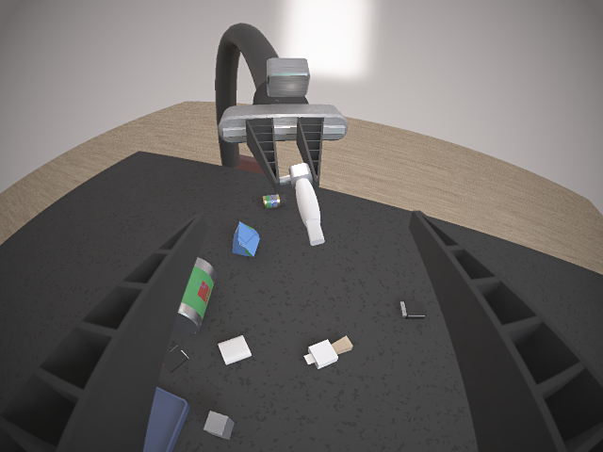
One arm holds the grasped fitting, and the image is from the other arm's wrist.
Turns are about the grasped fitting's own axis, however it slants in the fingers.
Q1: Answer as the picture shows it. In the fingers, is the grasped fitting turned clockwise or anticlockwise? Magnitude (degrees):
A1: Anticlockwise, 13.8°
